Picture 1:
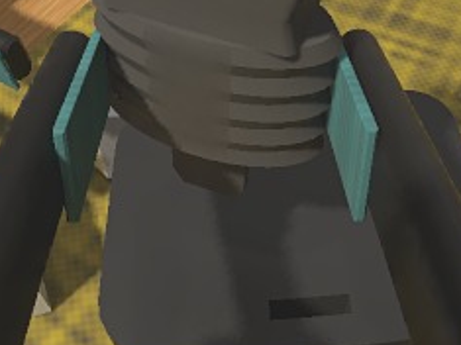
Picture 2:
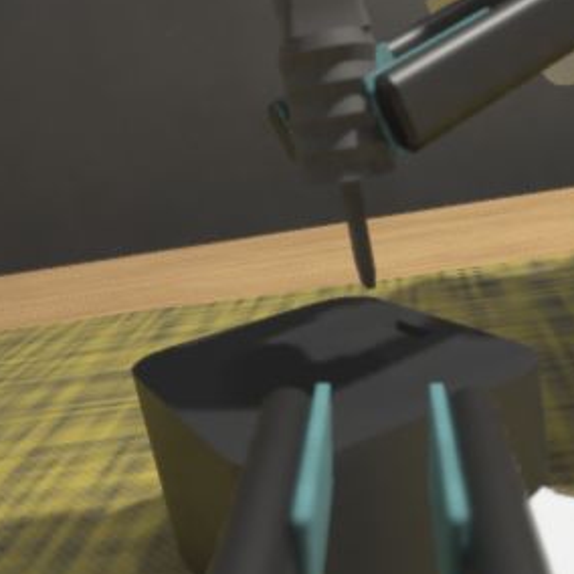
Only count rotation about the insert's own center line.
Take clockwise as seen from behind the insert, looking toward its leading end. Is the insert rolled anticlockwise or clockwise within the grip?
Clockwise
